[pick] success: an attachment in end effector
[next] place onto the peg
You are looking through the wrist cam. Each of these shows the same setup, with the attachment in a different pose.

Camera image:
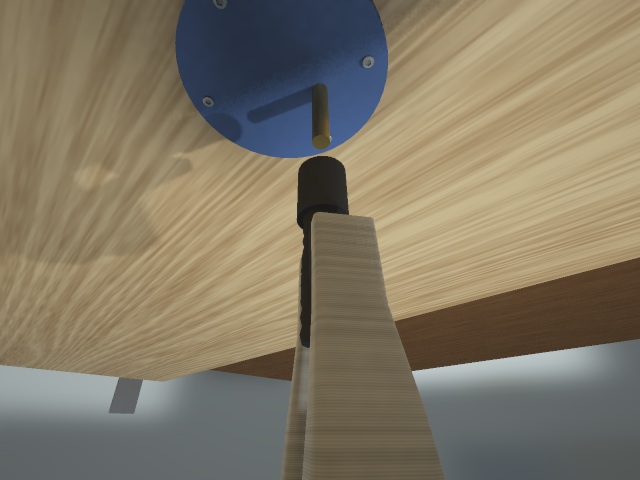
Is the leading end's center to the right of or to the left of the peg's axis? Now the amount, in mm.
0.0 mm
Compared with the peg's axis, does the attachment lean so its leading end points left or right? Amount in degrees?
0 deg
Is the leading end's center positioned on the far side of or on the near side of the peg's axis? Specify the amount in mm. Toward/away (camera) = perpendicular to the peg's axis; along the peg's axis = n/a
0.0 mm
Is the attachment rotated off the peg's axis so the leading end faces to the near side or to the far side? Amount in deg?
0 deg

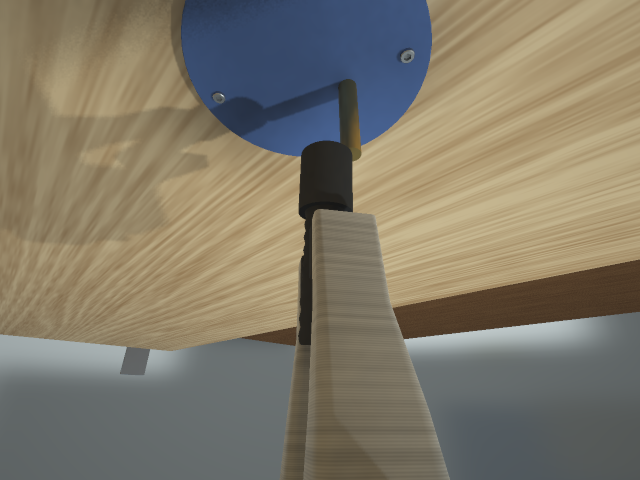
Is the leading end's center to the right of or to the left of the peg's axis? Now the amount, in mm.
Left, 7.7 mm
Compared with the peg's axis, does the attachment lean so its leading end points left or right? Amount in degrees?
Right, 2 deg
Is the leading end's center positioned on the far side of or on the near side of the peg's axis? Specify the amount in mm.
Near side, 1.5 mm
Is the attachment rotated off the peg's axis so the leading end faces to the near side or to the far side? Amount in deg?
Near side, 7 deg
